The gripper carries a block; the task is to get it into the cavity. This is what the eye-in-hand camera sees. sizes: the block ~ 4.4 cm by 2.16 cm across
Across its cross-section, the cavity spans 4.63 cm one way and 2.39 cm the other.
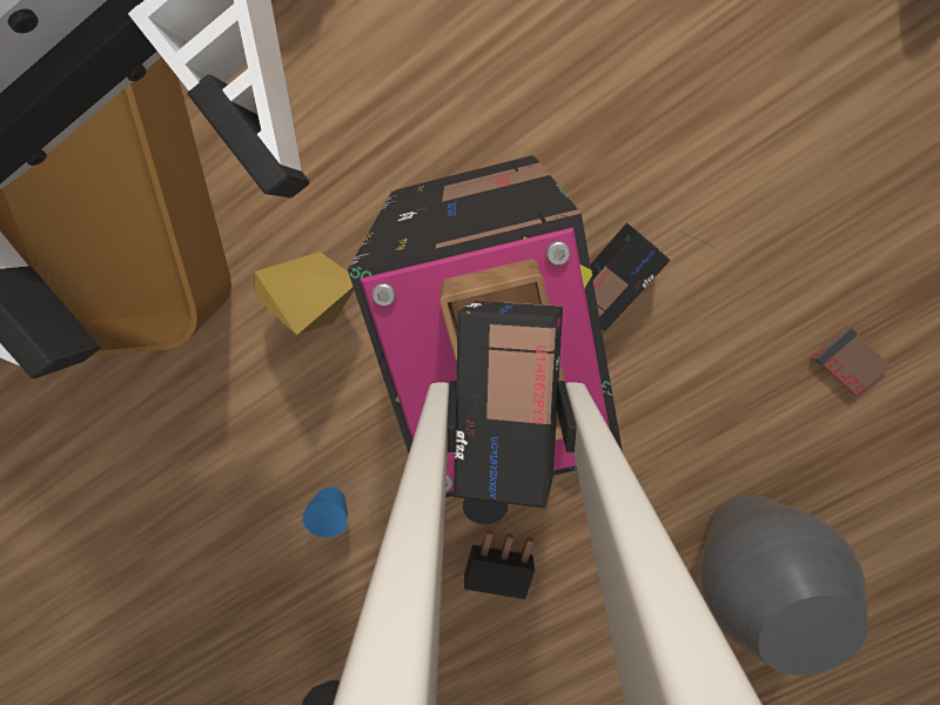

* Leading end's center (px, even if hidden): (515, 389)
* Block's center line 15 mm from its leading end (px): (505, 405)
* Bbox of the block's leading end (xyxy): [474, 304, 559, 472]
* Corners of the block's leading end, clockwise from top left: (479, 304), (559, 308), (550, 472), (474, 464)
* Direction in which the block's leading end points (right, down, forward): [0.22, -0.19, 0.96]
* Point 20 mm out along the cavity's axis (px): (516, 405)
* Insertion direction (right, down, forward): [-0.01, -0.40, 0.91]
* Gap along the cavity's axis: 13.5 mm
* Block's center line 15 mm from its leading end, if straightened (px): (520, 418)
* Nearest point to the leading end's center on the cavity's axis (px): (514, 393)
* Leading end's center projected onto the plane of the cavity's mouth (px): (511, 366)
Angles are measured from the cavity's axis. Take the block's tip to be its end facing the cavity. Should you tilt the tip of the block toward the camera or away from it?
toward
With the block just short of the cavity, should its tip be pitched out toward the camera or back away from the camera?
Out toward the camera
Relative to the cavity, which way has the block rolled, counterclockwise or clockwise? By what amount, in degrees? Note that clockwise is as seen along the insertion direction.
14° clockwise
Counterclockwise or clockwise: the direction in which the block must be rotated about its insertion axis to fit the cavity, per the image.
counterclockwise
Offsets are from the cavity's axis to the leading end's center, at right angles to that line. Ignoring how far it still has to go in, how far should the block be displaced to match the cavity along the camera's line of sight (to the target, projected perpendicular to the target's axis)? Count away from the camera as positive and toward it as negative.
+1.1 mm
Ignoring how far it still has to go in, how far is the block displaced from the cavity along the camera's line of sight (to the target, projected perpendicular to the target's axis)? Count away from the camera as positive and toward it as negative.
-1.1 mm
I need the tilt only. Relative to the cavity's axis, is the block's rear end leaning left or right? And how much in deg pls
11° left
